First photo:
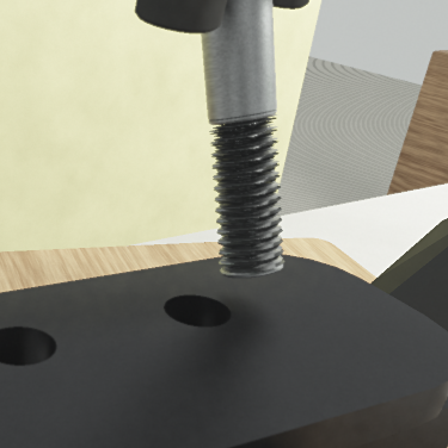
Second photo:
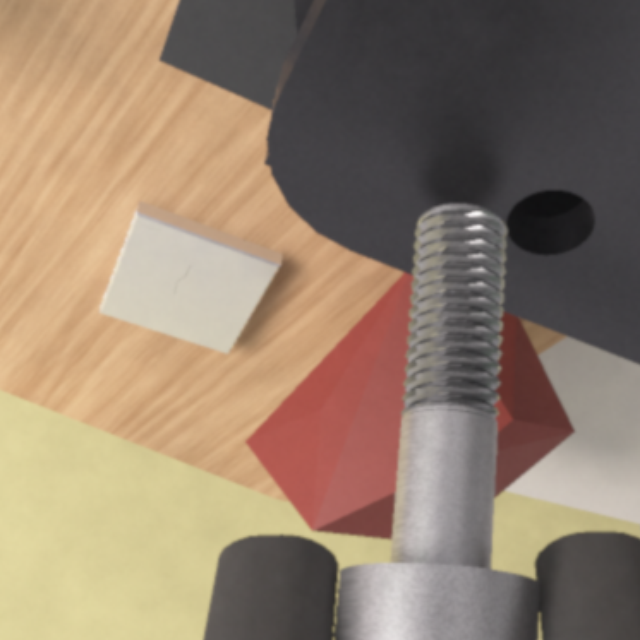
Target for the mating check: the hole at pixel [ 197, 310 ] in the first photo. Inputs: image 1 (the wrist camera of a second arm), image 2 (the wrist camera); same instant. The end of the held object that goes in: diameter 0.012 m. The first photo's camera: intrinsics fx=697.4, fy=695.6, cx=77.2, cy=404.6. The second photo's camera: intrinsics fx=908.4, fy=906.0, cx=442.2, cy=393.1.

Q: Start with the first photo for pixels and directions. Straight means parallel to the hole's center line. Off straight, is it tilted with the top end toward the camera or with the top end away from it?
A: Top away

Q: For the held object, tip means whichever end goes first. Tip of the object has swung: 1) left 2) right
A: 2

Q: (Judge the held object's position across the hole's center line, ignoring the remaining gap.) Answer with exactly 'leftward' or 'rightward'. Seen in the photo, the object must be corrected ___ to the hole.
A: leftward

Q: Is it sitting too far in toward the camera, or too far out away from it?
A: Too far out away from it

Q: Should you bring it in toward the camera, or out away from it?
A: In toward the camera

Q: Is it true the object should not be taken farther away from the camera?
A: Yes
